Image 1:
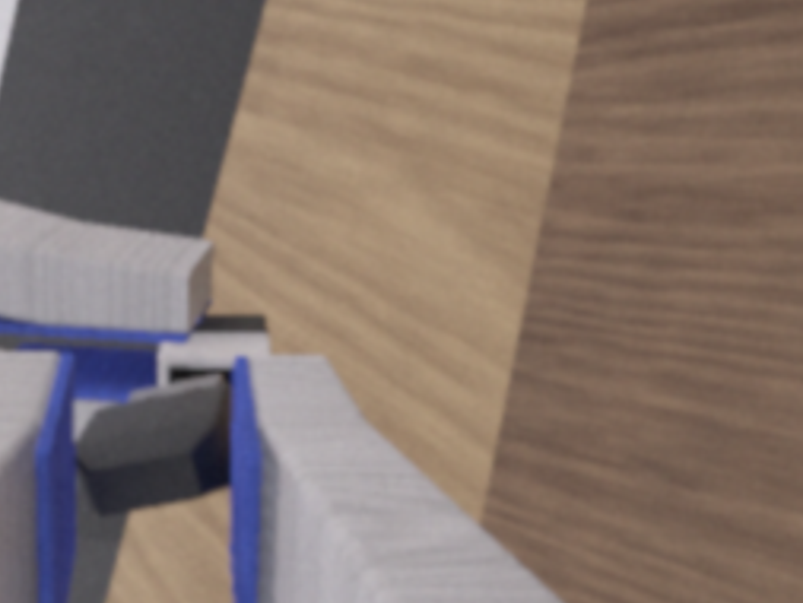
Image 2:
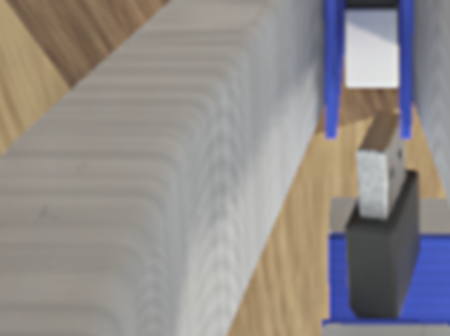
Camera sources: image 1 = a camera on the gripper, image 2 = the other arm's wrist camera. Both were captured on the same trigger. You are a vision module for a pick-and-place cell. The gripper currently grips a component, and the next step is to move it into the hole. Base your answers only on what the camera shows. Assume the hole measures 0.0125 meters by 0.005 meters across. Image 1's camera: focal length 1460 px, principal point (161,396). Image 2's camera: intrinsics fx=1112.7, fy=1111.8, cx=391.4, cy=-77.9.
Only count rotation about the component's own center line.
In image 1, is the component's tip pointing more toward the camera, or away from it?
away

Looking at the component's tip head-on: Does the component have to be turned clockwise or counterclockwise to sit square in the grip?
counterclockwise

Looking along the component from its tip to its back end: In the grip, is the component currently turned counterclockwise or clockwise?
clockwise
